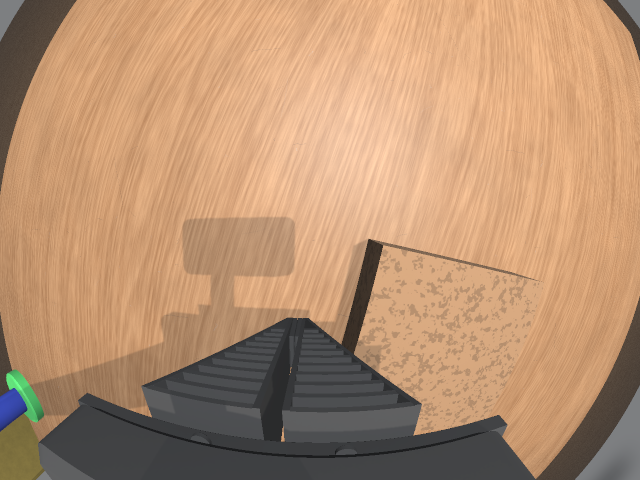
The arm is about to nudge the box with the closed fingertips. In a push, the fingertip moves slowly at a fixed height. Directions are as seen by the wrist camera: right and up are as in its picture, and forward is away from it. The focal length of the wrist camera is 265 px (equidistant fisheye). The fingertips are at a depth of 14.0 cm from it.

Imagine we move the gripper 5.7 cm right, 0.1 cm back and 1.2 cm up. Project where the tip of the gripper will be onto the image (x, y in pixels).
[399, 309]

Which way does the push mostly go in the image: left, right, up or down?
right

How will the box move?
It slides, and turns clockwise by about 15° (seen from above).

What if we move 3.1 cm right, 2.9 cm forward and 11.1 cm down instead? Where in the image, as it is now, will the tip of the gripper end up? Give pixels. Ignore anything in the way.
[343, 441]

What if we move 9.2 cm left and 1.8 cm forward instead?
[169, 313]
